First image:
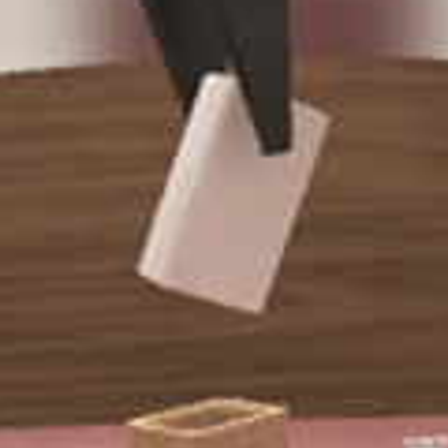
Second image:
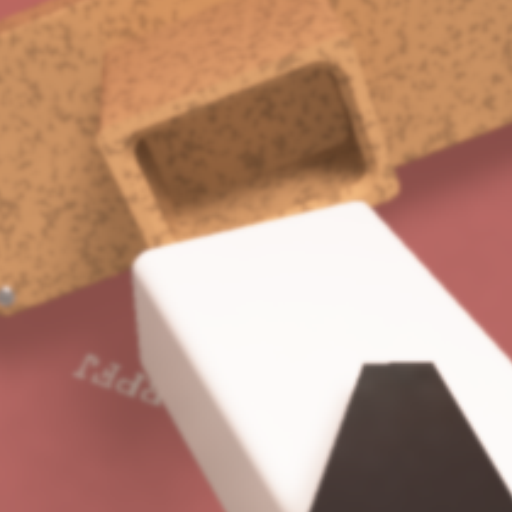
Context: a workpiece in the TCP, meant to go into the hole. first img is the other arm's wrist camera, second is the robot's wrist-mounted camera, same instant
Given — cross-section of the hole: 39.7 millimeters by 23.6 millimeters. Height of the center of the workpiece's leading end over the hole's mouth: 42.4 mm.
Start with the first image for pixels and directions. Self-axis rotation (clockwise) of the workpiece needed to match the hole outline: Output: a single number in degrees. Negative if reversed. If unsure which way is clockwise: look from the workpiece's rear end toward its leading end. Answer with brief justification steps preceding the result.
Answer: Across its leading end, its midline runs from [150, 280] to [244, 307]
Matched to the hole, that would run from [160, 284] to [233, 302]
So it's rolled about 19° clockwise
So: -19
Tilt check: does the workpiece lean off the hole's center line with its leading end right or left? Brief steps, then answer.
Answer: Leading end at [198, 293]
50 mm back along its center line: [248, 151]
If it were straight, that would be at [193, 143]
The difference has a component of 54.8 px right
At about 3.07 px/mm, that's 54.8 / 3.07 = 17.9 mm
Its rear end leans asin(17.9 / 50) = 21° that way, so its leading end points left
So: left
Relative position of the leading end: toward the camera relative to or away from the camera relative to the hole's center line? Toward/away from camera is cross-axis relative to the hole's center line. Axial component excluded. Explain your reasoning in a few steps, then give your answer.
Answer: The first image: leading end at [198, 293], hole at [208, 415]
The second image: leading end at [254, 284], hole at [253, 164]
Let g be the gap along the axis, d the offset away from the first image's camera, and s the offset to the right in the first image
s ≈ -1.9 mm
In the first image it looks 40.5 mm out along the axis: 0.98 g + 0.21 d = 40.5
In the second image it looks 17.7 mm out along the axis: 0.37 g - 0.74 d + 0.57 s = 17.7
Solving: g = 42.2 mm, d = -4.3 mm
So: toward
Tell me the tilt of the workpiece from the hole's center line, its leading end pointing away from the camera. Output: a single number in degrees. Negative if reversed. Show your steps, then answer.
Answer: If it were straight, the workpiece would be seen about 85° from end-on
It's seen about 85° from end-on
Its rear end leans 85 - 85 = 0°
So: 0
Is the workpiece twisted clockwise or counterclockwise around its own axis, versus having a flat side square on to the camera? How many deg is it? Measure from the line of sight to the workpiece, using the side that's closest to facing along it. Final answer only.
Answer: counterclockwise, 30 deg
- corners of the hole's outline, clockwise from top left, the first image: [143, 422], [221, 402], [271, 409], [194, 431]
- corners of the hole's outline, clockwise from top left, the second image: [127, 146], [332, 65], [372, 182], [179, 256]
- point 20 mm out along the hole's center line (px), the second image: [263, 208]
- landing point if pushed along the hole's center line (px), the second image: [234, 180]
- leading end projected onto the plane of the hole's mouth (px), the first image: [203, 418]
